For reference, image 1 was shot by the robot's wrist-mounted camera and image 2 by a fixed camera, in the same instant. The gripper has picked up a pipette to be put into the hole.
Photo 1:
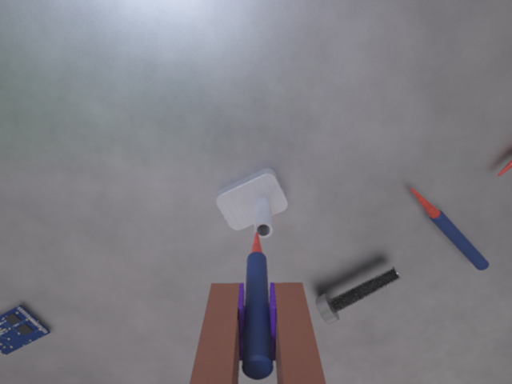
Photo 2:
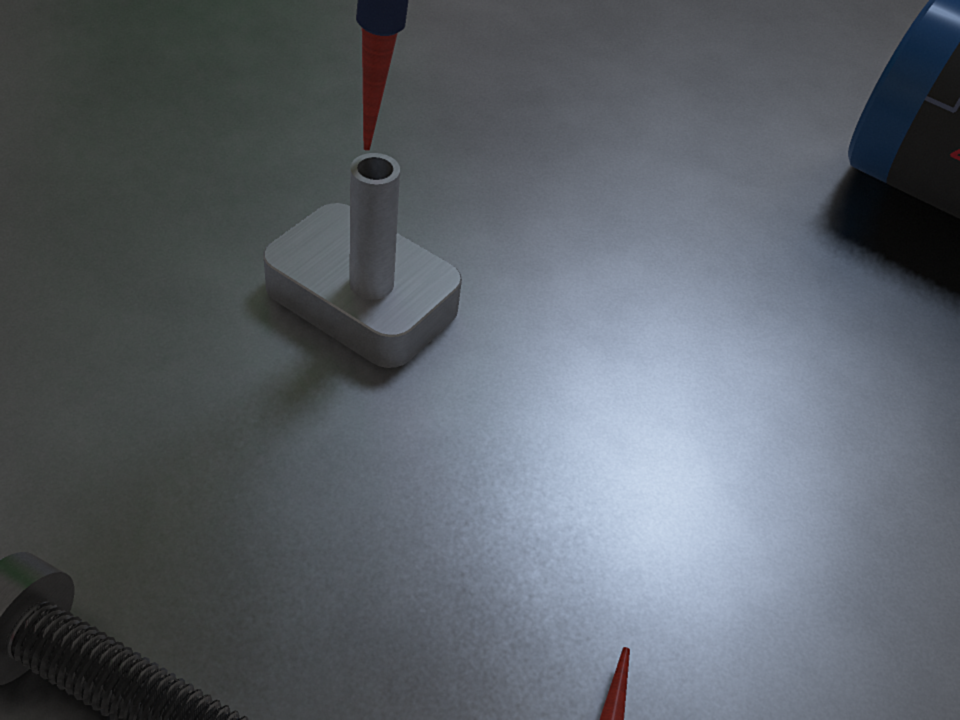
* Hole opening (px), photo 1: (263, 230)
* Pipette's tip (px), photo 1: (256, 232)
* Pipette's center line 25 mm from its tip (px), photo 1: (256, 253)
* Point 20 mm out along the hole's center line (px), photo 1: (264, 248)
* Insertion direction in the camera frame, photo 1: [0.00, -0.40, 0.92]
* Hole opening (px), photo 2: (375, 168)
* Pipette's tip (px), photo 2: (366, 148)
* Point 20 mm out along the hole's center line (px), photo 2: (377, 92)
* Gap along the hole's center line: 3 mm
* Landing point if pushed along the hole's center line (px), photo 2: (366, 157)
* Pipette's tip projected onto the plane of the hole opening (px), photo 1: (256, 230)
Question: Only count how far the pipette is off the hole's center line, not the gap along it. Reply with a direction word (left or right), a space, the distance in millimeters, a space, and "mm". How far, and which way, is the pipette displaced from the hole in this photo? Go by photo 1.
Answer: left 4 mm
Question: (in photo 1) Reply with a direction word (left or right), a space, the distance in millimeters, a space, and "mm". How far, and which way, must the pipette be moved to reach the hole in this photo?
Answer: right 4 mm
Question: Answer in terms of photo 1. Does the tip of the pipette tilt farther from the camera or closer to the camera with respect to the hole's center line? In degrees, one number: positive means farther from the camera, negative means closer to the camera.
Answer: 4.7
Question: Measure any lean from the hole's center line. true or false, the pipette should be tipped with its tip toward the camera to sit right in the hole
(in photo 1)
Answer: true
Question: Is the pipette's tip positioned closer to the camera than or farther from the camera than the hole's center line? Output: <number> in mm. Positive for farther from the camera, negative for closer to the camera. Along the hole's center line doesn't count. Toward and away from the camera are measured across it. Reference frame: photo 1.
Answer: 0
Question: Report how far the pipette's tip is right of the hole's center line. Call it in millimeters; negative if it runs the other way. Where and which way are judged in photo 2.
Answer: -2
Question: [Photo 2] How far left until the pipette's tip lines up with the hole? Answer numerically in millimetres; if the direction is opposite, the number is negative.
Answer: -2
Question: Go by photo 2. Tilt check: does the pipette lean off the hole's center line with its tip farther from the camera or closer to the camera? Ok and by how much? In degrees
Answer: 2.0° closer
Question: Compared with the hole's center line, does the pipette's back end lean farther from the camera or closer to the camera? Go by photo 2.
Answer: Farther
